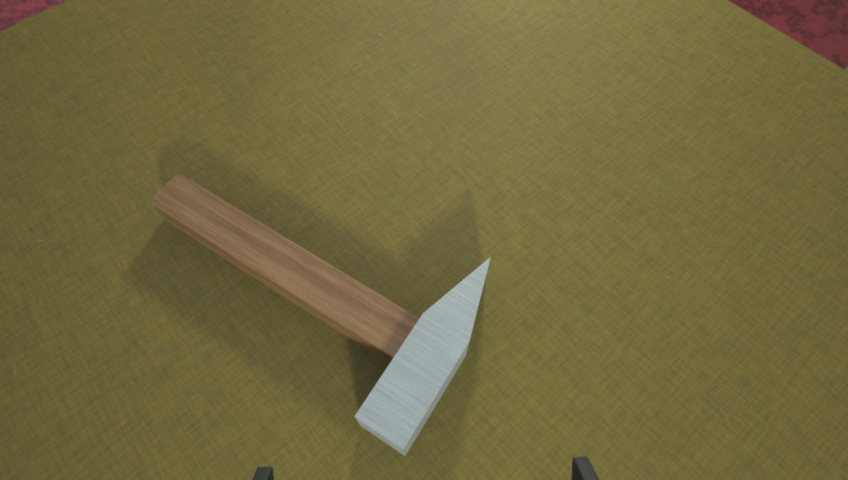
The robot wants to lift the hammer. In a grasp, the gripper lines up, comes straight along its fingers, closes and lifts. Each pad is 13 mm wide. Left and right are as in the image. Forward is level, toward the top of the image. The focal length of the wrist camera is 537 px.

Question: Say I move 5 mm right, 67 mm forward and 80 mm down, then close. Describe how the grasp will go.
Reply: It slips out of the fingers as they lift.

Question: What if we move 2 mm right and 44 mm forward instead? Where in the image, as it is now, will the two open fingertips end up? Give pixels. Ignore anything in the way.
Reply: (297, 344) and (559, 336)

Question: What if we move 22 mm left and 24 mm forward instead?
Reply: (219, 402) and (495, 394)

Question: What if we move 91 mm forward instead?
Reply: (305, 224) and (540, 218)
